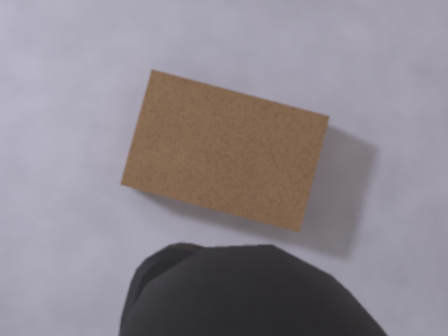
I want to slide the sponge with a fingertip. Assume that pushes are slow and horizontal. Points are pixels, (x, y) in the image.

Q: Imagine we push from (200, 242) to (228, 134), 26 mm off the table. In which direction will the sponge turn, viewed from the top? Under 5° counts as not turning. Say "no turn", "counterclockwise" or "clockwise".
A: no turn
